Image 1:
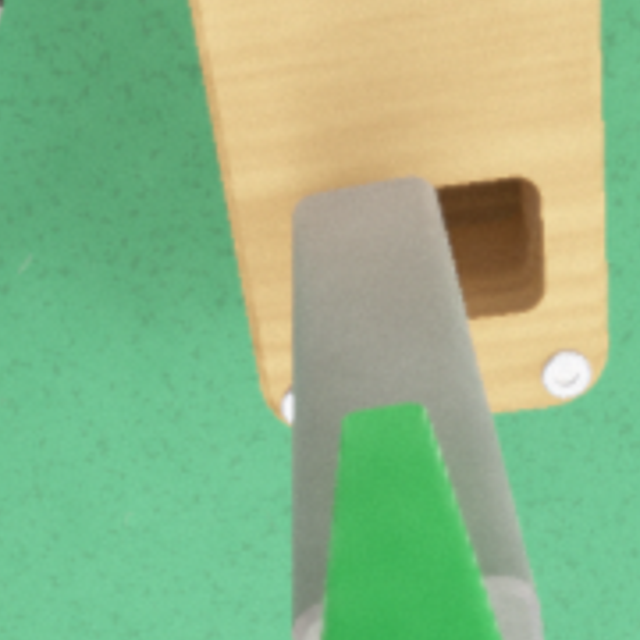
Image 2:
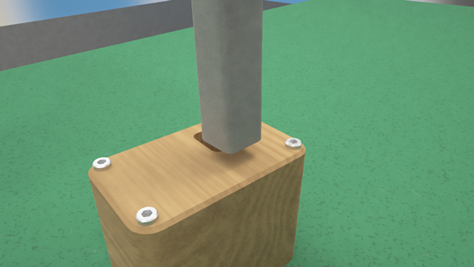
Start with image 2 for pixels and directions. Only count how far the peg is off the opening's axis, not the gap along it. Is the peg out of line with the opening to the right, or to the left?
right

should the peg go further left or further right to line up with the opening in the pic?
further left

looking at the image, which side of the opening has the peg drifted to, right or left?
right

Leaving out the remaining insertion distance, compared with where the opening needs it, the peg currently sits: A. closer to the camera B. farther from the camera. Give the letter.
A

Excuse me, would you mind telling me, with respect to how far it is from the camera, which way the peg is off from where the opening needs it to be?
Too near the camera

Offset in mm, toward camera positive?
11.6 mm

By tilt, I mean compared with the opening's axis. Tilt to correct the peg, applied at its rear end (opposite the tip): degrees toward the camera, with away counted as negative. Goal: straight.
1.6°

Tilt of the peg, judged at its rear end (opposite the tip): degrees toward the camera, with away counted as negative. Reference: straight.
-1.6°
